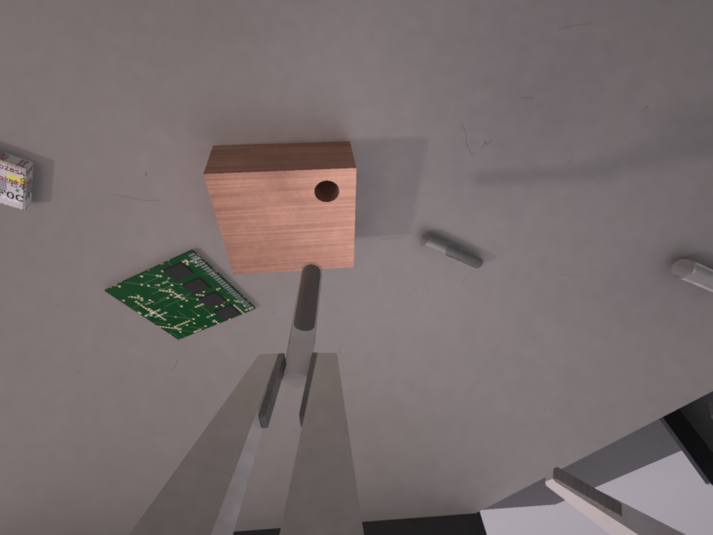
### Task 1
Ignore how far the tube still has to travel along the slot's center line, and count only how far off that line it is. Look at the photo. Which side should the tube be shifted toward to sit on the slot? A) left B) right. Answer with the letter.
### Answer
B
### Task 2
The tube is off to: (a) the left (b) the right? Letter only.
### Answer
a
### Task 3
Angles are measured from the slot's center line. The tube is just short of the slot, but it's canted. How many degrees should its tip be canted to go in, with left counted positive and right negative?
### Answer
+8°
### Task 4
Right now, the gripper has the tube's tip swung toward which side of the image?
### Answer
Right
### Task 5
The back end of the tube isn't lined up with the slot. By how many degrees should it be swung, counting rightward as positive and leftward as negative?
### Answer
+8°
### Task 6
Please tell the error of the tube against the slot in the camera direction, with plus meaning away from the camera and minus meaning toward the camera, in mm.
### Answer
+12 mm
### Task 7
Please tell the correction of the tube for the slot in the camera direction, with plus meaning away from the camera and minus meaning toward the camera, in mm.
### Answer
-12 mm
